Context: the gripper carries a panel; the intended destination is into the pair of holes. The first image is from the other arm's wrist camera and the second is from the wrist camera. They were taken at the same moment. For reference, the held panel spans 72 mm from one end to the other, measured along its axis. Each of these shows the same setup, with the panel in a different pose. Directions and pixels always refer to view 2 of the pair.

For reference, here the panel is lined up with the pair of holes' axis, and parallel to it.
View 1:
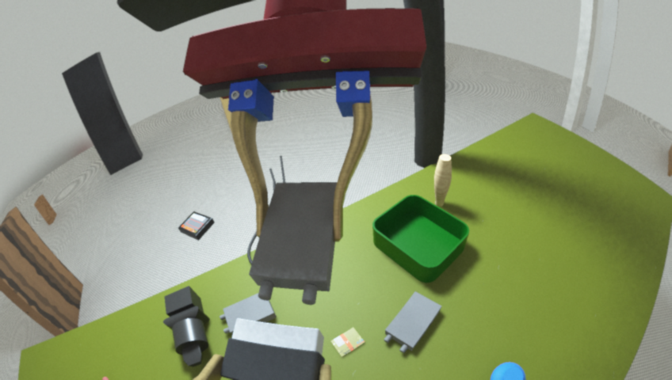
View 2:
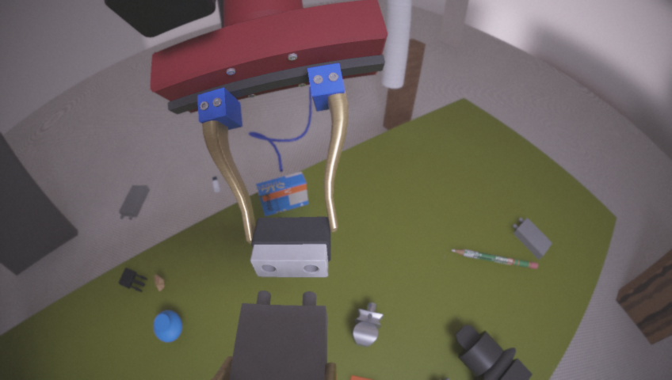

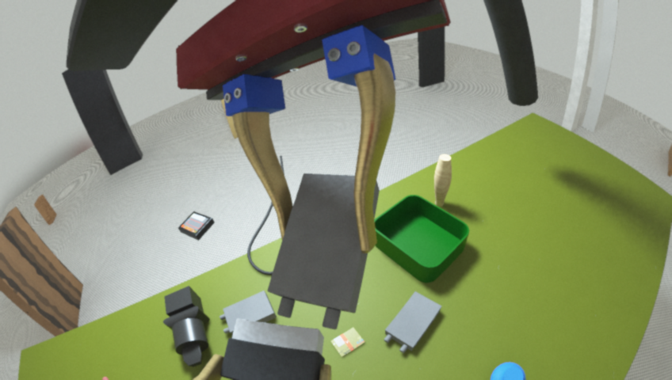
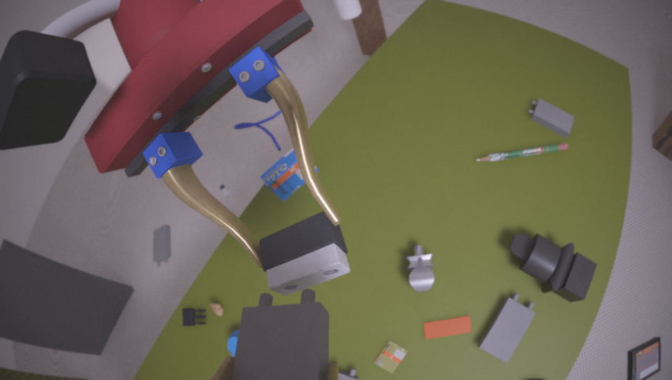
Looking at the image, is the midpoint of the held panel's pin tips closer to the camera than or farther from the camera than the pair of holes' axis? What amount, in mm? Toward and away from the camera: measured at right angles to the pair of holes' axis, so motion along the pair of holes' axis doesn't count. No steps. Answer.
Farther, 2 mm
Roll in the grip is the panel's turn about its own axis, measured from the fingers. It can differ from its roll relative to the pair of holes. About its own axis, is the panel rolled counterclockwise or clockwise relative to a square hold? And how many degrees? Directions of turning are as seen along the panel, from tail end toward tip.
Counterclockwise, 13.6 deg
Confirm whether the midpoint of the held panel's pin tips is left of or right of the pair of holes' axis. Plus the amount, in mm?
Left, 12 mm
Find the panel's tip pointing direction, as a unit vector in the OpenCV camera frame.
[-0.01, -0.66, 0.75]

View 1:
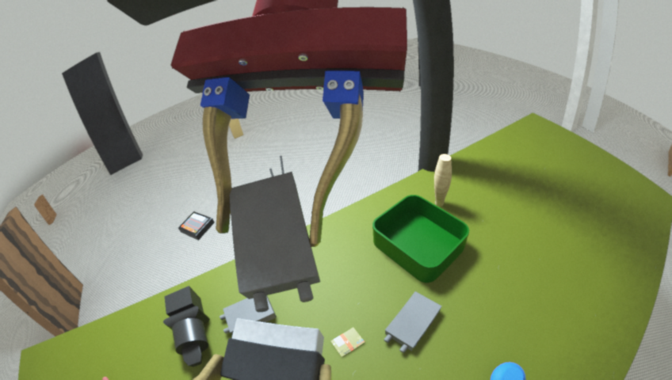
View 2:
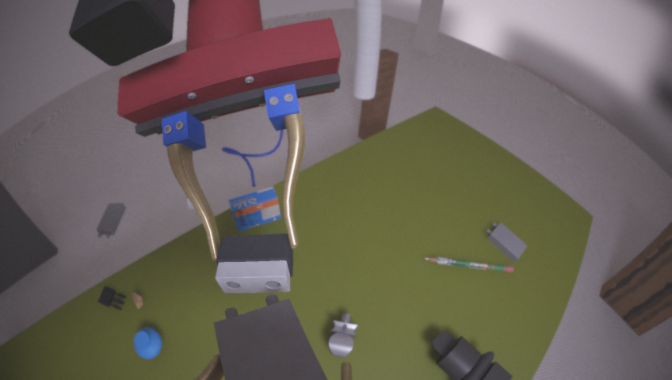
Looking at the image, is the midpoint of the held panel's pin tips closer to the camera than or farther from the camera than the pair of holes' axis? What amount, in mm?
0 mm
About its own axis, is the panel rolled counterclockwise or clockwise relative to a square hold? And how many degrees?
Counterclockwise, 2.5 deg
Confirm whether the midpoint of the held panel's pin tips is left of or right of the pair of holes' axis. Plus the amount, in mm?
0 mm
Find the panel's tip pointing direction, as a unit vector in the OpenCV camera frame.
[-0.42, -0.45, 0.79]

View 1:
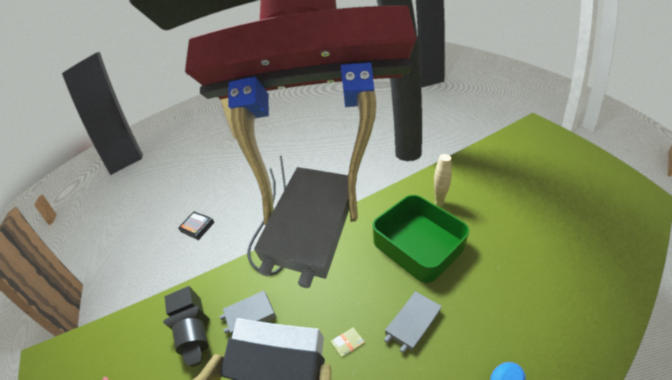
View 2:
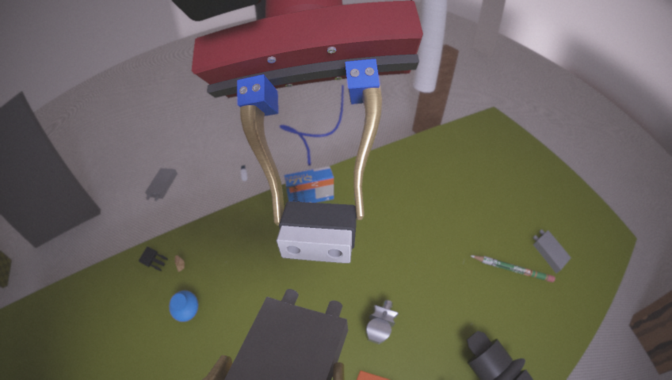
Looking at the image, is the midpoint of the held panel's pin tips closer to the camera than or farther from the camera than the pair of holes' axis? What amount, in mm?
Farther, 1 mm
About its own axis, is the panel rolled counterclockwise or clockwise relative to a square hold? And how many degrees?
Counterclockwise, 2.5 deg
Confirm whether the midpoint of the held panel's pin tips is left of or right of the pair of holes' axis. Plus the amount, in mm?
Right, 4 mm
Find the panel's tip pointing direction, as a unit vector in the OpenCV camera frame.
[0.30, -0.63, 0.72]

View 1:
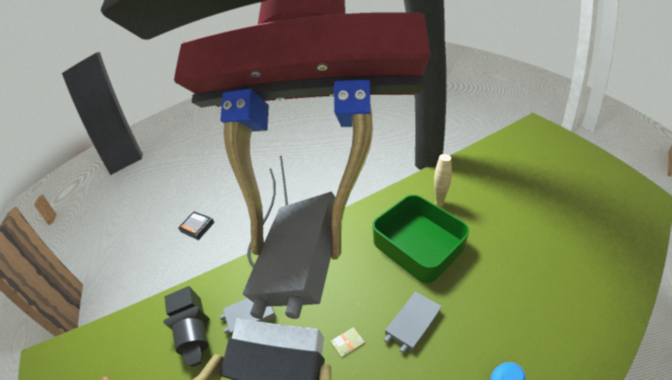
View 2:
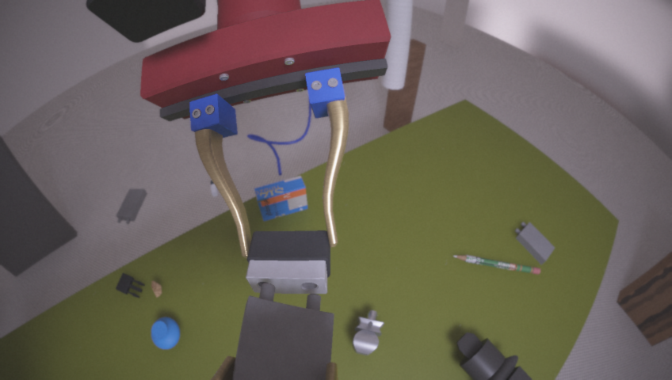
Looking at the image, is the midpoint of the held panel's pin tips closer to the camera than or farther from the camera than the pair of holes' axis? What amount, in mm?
Closer, 4 mm
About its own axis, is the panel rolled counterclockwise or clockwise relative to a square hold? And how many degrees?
Clockwise, 24.1 deg
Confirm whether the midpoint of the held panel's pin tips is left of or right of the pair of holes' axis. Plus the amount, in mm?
Right, 2 mm
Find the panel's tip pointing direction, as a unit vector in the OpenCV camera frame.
[0.06, -0.75, 0.66]

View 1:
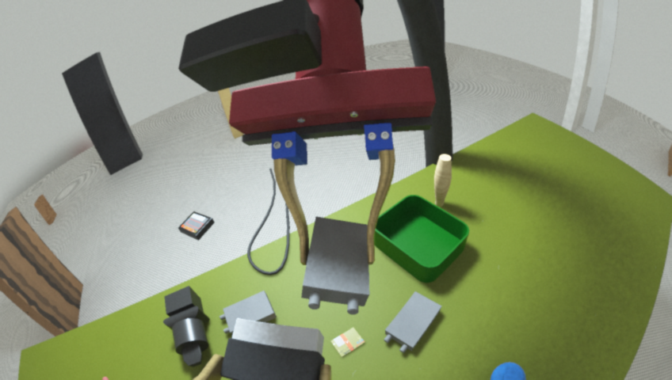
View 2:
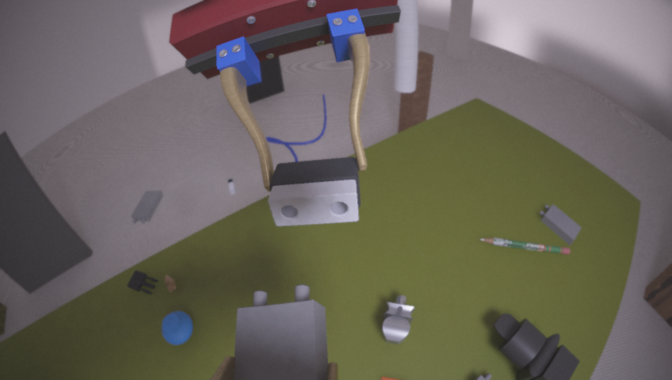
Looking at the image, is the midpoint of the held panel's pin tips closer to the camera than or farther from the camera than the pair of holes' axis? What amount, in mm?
Farther, 33 mm
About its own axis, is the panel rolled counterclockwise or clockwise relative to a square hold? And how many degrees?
Counterclockwise, 17.1 deg
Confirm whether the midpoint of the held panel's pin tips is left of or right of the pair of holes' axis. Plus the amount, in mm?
Left, 10 mm
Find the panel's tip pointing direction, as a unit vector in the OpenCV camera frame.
[-0.06, -0.76, 0.65]
